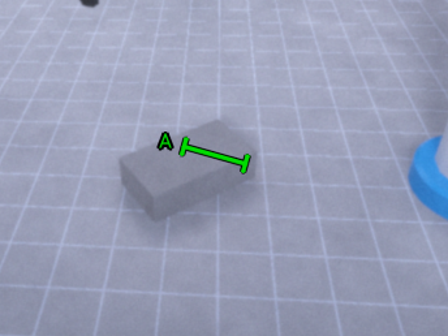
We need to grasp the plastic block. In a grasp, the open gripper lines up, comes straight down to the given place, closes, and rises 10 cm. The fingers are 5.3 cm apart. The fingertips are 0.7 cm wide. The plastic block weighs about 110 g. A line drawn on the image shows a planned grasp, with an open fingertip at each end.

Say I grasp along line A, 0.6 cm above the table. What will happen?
A finger hits the plastic block on the way in.
